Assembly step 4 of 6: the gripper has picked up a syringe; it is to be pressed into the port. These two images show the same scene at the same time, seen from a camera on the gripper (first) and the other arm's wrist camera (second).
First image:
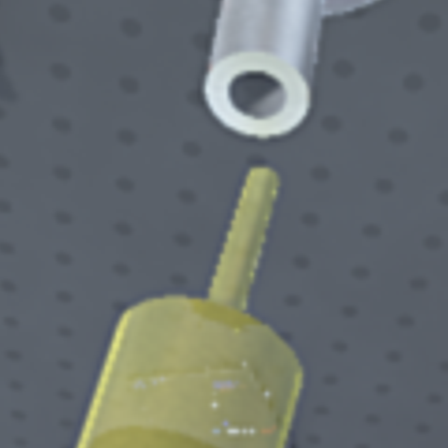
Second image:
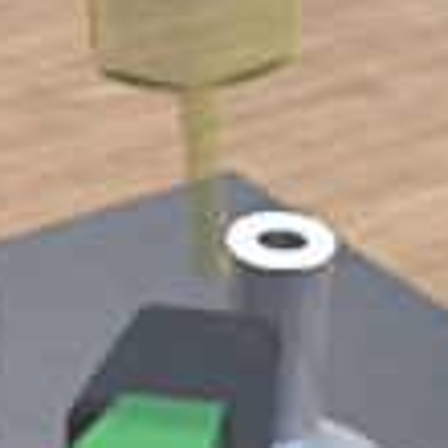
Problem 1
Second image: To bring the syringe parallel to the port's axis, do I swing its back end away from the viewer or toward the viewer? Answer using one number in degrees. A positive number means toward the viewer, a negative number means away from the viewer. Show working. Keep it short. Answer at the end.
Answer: Tip at [211, 273]
20 mm back along its center line: [196, 76]
If it were straight, that would be at [223, 80]
The difference has a component of 3.2 px away from the viewer
At about 4.67 px/mm, that's 3.2 / 4.67 = 0.7 mm
Its back end leans asin(0.7 / 20) = 2° that way, so its tip points toward the viewer
Answer: 2
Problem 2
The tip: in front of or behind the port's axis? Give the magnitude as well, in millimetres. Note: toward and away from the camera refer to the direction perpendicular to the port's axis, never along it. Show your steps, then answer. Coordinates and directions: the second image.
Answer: The second image: tip at [211, 273], port at [282, 240]
The first image: tip at [264, 177], port at [257, 95]
Let g be the gap along the axis, d the offset away from the second image's camera, and s the offset to the right in the second image
s ≈ -6.5 mm
In the second image it looks -3.6 mm out along the axis: 0.88 g + 0.48 d + 0.01 s = -3.6
In the first image it looks 7.6 mm out along the axis: 0.68 g - 0.45 d - 0.58 s = 7.6
Solving: g = 0.3 mm, d = -8.0 mm
Answer: In front, 8.0 mm
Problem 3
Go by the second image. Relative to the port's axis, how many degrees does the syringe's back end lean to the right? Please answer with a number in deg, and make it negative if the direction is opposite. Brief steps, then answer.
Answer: Tip at [211, 273]
20 mm back along its center line: [196, 76]
If it were straight, that would be at [223, 80]
The difference has a component of 26.9 px to the left
At about 11.12 px/mm, that's 26.9 / 11.12 = 2.4 mm
Its back end leans asin(2.4 / 20) = 7° that way, so its tip points to the right
Answer: -7
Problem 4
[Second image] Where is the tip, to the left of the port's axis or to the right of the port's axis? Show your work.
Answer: Tip at [211, 273], port at [282, 240]
Gap along the axis ≈ 0.3 mm
Pushed straight in, it lands at [211, 276]
Its miss has a component of 67.9 px to the left
Scale that way ≈ 10.47 px/mm
Offset = 67.9 / 10.47 = 6.5 mm
Answer: Left
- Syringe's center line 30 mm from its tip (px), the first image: [189, 423]
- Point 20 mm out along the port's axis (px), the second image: [295, 52]
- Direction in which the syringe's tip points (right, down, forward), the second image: [0.04, 0.91, 0.42]
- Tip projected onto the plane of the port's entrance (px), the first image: [264, 175]
